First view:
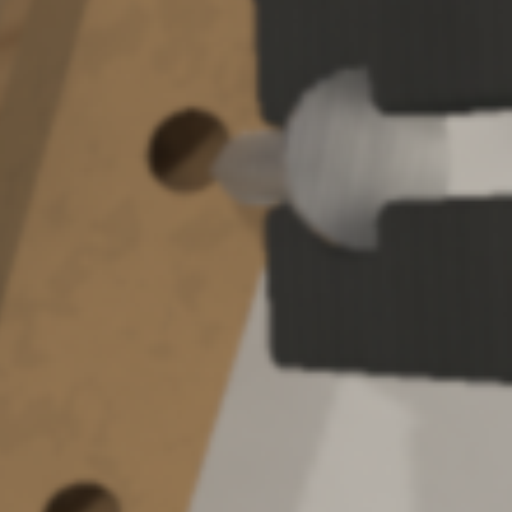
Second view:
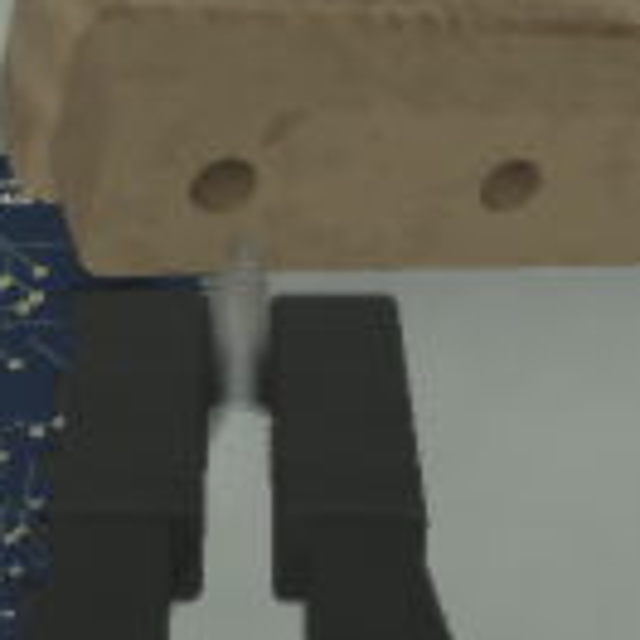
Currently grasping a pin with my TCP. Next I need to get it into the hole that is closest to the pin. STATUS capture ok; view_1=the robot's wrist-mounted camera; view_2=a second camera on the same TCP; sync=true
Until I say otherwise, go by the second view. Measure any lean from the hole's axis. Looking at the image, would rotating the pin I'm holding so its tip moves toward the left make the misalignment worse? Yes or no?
No
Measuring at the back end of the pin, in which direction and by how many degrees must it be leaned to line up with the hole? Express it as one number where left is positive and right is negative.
-16°
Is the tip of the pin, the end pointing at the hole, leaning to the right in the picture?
Yes
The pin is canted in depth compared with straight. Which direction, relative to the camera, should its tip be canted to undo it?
Toward the camera
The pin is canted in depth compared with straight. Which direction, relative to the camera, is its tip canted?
Away from the camera
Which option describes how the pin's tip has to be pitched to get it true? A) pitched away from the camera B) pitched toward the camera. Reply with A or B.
B
